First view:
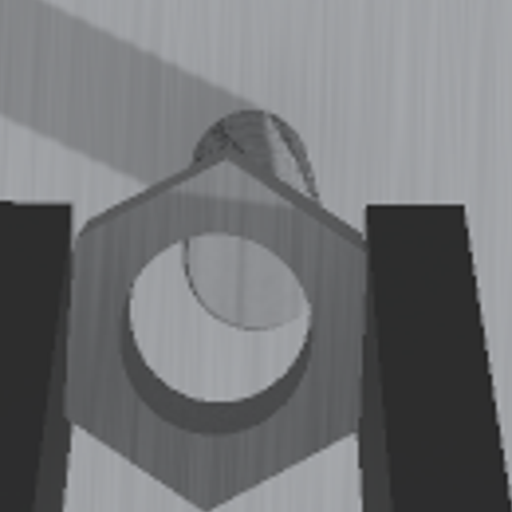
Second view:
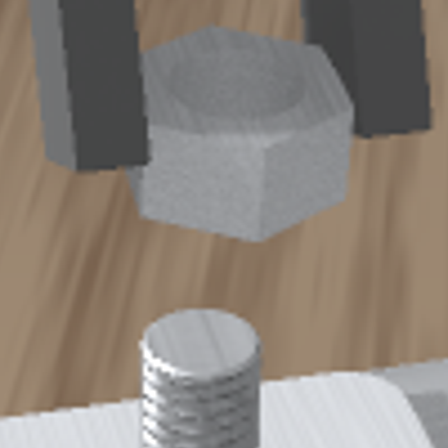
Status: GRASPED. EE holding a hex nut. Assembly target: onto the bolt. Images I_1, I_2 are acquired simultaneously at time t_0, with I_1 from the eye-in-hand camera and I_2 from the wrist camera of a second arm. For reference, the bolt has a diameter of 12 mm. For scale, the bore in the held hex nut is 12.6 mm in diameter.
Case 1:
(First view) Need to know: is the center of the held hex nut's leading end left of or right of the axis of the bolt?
left
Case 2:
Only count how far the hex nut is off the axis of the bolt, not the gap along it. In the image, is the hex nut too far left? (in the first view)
Yes
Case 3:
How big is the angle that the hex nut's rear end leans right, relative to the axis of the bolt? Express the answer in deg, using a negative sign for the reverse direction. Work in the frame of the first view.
-1
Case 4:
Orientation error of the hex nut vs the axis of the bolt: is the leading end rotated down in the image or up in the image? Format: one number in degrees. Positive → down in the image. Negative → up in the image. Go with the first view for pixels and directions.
3
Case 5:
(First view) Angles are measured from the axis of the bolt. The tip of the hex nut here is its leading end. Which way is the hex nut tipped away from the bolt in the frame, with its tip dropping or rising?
dropping
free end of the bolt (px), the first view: (257, 256)
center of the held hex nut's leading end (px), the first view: (220, 307)
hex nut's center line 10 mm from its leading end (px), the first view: (216, 333)
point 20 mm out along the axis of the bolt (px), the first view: (261, 311)
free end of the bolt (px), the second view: (201, 340)
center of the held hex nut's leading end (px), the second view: (230, 178)
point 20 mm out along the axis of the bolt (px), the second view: (202, 162)
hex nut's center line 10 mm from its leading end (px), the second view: (236, 86)
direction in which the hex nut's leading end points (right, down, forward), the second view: [-0.06, 0.84, 0.54]
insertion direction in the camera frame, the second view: [-0.02, 0.86, 0.51]
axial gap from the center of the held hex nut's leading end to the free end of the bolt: 17.7 mm
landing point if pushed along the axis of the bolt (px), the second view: (228, 334)
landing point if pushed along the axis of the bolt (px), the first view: (221, 258)
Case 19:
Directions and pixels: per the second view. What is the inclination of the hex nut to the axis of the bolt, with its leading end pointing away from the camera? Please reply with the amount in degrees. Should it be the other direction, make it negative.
2
